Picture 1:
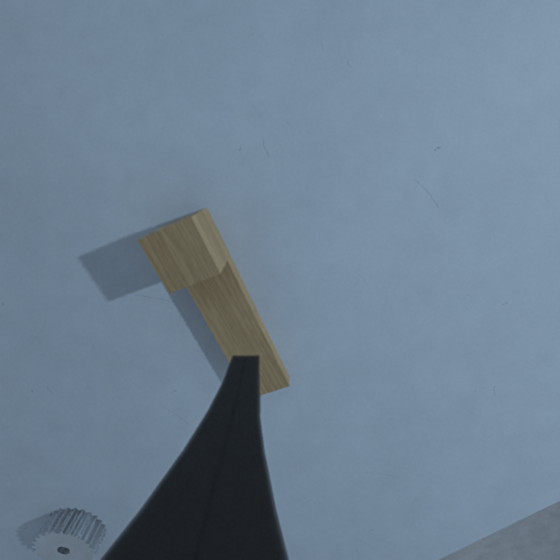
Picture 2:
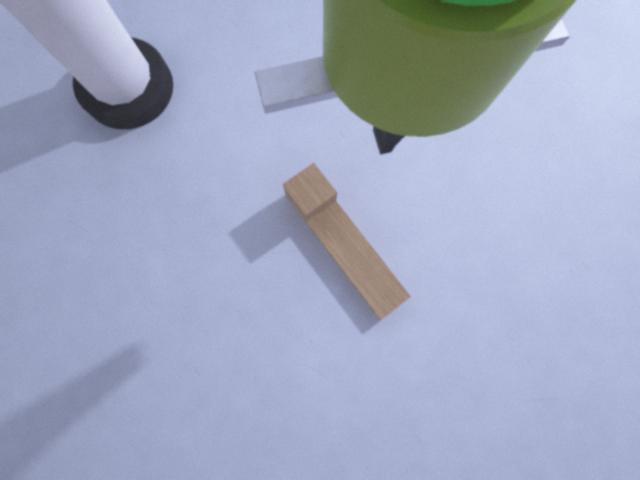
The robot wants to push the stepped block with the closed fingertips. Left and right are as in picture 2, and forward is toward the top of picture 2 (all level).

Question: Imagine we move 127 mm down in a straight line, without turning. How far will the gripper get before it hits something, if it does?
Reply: About 123 mm
